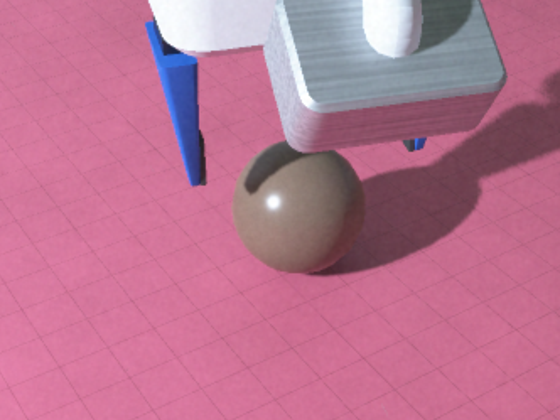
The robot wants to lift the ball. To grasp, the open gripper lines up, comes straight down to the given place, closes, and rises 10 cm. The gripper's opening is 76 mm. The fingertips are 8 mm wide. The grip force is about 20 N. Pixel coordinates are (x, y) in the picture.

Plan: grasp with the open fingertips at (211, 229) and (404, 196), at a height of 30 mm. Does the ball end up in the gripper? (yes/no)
yes
